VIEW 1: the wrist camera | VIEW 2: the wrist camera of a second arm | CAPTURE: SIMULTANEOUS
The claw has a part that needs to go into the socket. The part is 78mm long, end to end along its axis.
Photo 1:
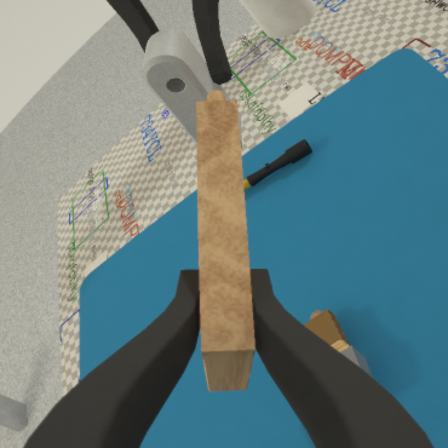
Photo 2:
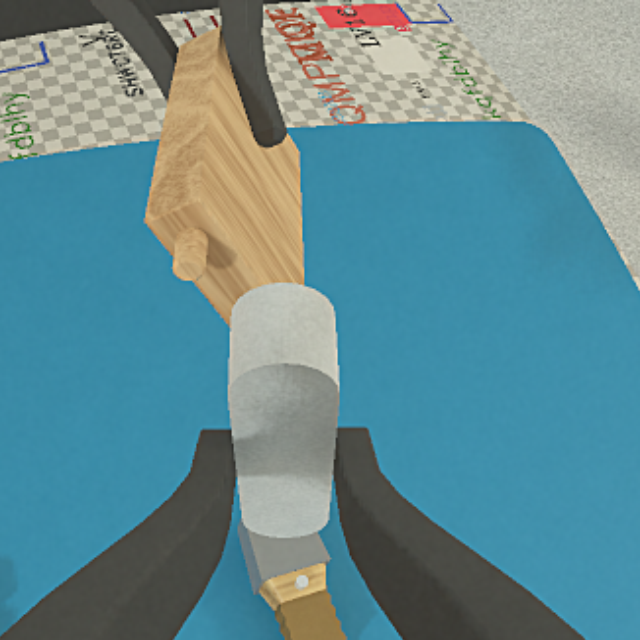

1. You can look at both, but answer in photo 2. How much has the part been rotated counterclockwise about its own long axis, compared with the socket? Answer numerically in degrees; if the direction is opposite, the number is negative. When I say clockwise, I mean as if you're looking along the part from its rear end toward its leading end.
-26.2

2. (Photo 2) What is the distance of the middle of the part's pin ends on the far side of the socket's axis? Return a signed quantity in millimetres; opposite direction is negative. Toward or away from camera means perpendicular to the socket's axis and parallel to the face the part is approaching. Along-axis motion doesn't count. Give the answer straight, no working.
-1.3

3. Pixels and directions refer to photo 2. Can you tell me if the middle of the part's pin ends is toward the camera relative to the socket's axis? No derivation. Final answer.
Yes

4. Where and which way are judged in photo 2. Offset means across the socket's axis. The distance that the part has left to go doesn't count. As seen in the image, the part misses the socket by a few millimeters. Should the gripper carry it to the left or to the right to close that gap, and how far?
To the right, 8.6 mm

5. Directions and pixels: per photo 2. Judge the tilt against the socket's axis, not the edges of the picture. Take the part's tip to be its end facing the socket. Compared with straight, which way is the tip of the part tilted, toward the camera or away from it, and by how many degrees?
Toward the camera, 4.0°

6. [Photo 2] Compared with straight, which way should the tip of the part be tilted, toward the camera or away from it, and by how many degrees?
Away from the camera, 4.0°

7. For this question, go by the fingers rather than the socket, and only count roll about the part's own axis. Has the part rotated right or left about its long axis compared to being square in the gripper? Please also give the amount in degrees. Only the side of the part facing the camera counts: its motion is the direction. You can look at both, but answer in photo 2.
Left, 0.1°

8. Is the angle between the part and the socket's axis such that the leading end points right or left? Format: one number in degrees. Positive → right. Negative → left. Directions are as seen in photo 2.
-0.2
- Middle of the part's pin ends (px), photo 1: (216, 125)
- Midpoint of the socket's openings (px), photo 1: (196, 112)
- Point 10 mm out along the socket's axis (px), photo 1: (195, 133)
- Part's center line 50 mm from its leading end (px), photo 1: (223, 270)
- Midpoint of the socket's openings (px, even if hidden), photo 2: (278, 381)
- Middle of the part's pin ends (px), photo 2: (229, 322)
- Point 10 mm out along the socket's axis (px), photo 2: (278, 335)
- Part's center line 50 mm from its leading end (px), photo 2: (238, 160)
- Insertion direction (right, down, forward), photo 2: [0.02, 0.87, -0.49]
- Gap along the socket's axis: 11.8 mm
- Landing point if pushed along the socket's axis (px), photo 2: (227, 376)
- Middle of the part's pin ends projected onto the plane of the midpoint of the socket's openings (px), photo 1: (216, 101)

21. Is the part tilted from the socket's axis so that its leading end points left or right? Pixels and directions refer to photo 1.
Left

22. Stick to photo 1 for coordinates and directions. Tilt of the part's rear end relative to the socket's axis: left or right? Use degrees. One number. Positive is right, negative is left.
2.0
